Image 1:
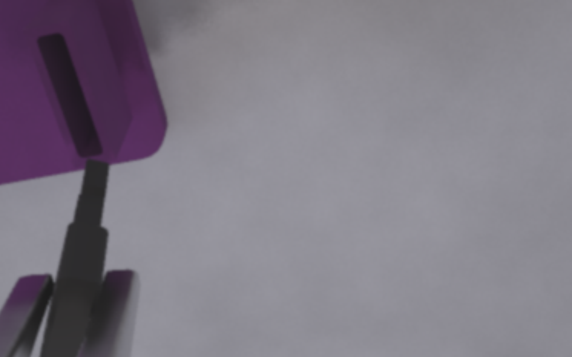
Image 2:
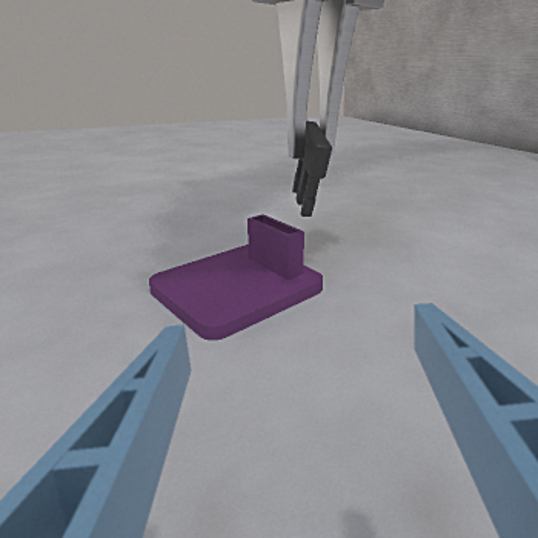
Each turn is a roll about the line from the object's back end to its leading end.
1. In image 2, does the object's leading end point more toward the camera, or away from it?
Away
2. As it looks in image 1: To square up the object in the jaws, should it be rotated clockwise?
No
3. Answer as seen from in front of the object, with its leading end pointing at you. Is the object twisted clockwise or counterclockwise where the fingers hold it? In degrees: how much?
Counterclockwise, 23°
